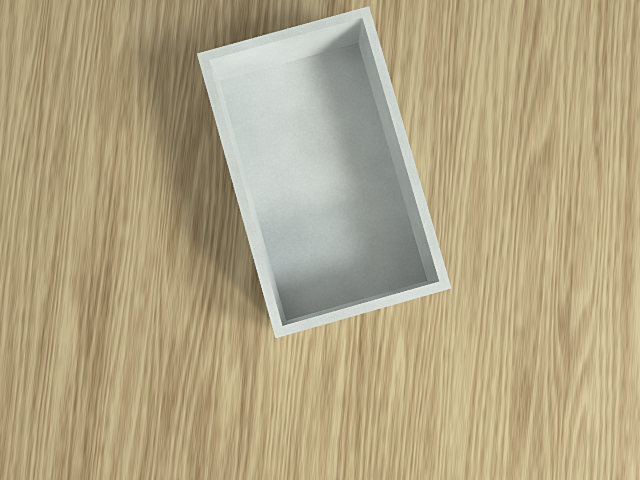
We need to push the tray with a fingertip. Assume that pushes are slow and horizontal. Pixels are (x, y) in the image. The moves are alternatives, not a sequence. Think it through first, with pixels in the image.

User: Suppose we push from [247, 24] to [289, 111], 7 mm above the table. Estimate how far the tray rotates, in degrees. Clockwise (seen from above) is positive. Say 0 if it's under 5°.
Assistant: Center of mass: [322, 177]
The line of the push goes through the center of mass.
That leaves almost no lever to turn it.
Answer: 0

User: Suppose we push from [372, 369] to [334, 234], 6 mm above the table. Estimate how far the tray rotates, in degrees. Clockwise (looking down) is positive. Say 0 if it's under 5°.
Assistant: Center of mass: [322, 177]
Looking along the push, its line passes 2 mm left of the center of mass.
That leaves almost no lever to turn it.
Answer: 0
